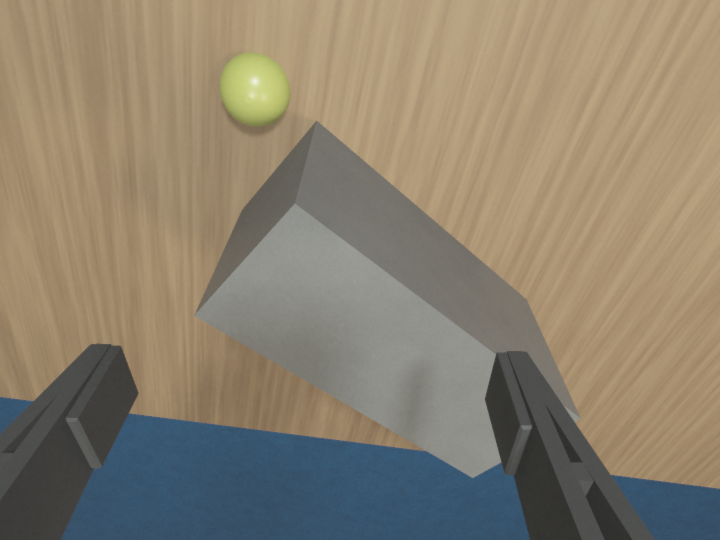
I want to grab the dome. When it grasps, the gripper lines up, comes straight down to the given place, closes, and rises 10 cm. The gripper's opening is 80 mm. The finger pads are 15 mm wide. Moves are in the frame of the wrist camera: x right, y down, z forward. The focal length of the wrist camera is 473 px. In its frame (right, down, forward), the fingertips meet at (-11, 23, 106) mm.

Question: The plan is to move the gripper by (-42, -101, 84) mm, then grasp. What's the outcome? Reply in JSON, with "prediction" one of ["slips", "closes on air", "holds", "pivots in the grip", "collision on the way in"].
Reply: {"prediction": "slips"}

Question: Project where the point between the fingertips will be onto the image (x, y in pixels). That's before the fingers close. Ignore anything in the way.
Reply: (227, 76)

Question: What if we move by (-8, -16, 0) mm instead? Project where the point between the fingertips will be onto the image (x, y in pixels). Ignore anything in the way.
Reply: (273, 302)

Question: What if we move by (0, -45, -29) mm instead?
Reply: (292, 130)
